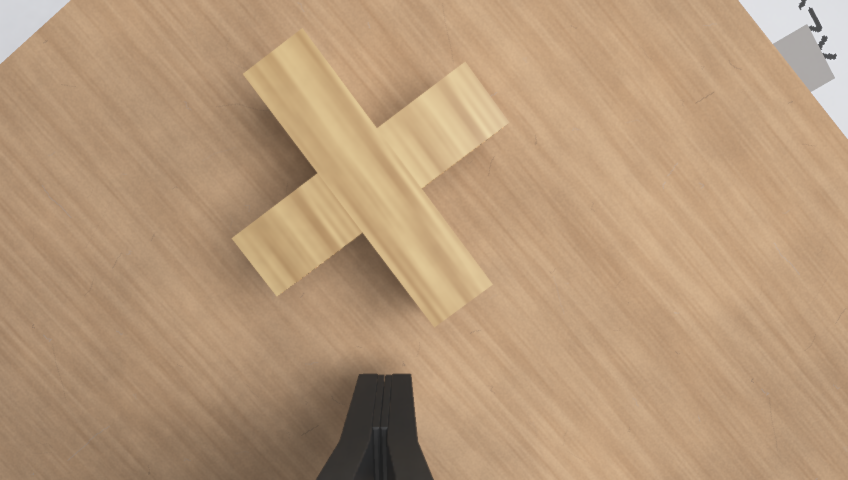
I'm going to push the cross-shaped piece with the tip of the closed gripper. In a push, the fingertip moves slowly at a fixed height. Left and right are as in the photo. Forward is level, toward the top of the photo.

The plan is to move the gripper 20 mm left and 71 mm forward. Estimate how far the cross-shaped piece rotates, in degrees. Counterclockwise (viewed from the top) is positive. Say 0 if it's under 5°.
-42

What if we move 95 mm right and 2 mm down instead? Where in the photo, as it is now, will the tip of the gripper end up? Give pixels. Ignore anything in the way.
(711, 401)
